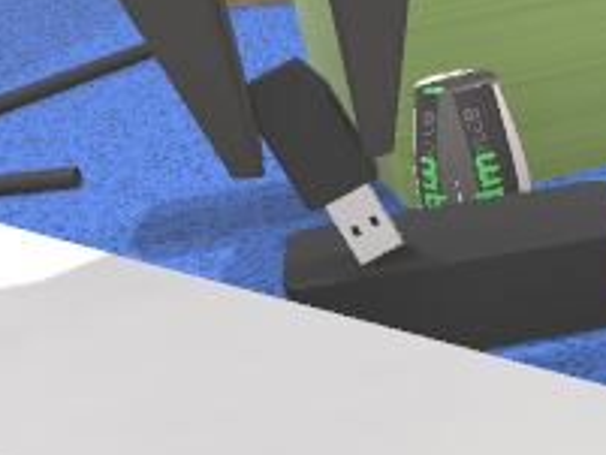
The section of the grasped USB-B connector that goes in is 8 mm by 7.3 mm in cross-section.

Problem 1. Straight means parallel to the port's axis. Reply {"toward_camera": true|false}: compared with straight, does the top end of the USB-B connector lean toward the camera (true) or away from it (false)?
{"toward_camera": false}
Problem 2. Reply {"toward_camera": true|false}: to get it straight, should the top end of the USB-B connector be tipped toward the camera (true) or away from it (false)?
{"toward_camera": true}
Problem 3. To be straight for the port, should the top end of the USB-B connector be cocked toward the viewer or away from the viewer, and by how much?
Toward the viewer, 8°
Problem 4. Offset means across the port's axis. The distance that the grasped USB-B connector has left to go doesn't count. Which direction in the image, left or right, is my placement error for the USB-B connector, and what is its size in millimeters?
Left, 1.8 mm
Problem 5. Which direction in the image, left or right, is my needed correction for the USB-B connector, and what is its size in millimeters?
Right, 1.8 mm
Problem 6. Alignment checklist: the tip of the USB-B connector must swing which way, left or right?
left
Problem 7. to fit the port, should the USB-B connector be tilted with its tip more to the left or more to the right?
left
